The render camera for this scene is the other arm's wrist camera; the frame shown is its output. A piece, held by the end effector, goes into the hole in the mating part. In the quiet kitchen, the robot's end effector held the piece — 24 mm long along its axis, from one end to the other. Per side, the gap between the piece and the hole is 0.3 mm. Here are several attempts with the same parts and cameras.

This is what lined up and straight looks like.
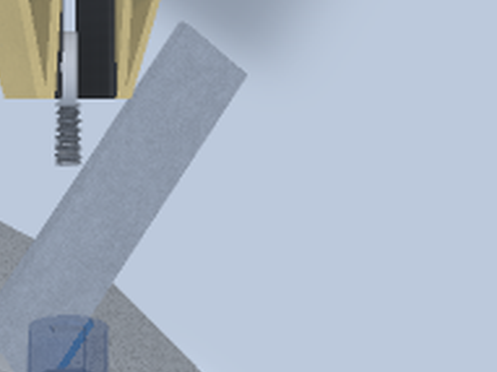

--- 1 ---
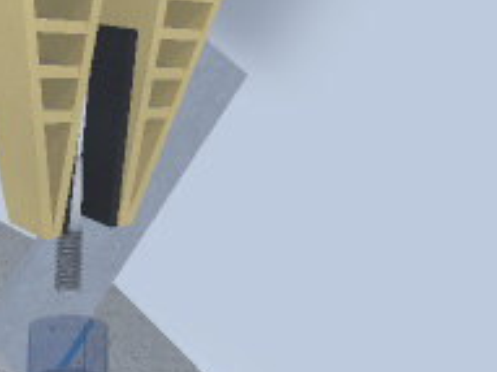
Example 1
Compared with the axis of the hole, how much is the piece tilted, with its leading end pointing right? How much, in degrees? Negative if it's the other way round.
-1.9
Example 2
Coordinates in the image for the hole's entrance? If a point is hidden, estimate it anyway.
[67, 326]

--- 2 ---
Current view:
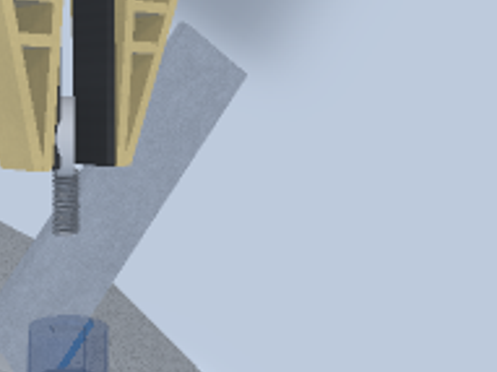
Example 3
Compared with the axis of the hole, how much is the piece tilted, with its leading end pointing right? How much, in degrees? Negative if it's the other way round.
0.0
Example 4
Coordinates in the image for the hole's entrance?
[67, 326]

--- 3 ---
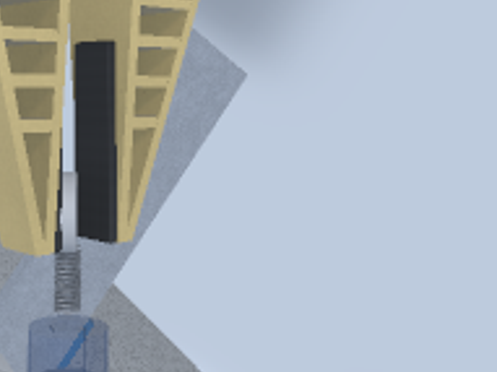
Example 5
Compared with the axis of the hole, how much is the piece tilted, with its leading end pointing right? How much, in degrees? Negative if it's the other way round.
-0.1
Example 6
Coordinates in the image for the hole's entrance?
[67, 326]

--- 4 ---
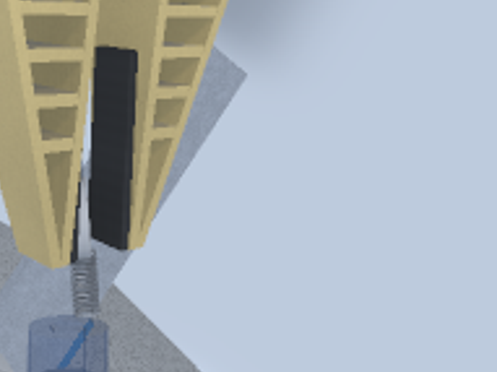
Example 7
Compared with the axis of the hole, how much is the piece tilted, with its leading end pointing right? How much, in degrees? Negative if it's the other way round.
+3.7
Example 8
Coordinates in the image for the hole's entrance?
[67, 326]

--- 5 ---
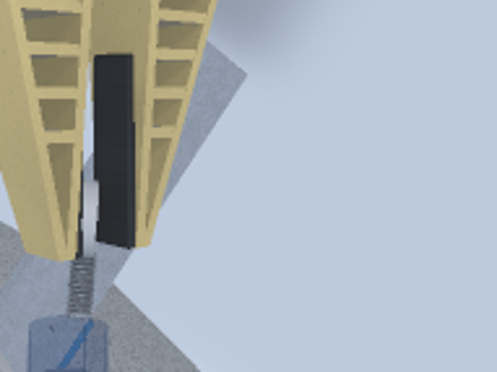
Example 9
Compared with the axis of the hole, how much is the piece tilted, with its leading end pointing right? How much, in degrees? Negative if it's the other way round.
-5.5
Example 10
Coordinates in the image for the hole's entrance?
[67, 326]

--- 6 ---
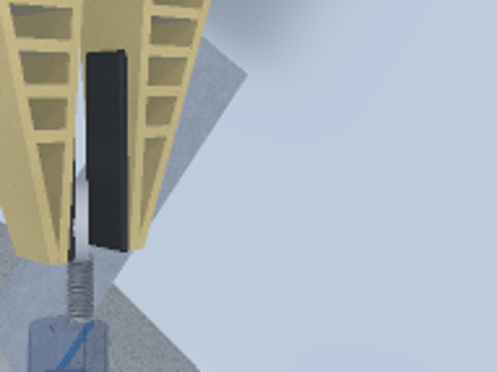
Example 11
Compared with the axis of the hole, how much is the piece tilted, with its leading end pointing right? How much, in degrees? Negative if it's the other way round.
-0.1
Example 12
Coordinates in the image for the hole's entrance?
[67, 326]

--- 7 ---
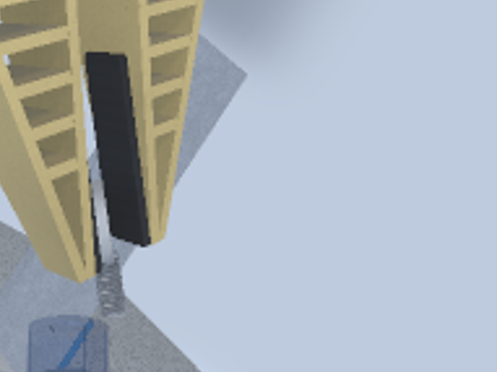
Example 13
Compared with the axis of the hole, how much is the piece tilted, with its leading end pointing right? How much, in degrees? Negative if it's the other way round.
+8.4
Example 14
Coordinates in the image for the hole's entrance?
[67, 326]
